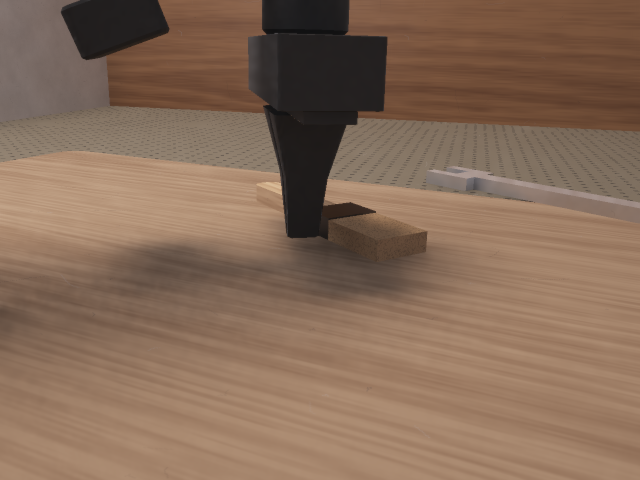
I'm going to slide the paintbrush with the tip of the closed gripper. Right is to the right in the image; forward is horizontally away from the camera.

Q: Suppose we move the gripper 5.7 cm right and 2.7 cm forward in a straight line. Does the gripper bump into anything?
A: Yes.
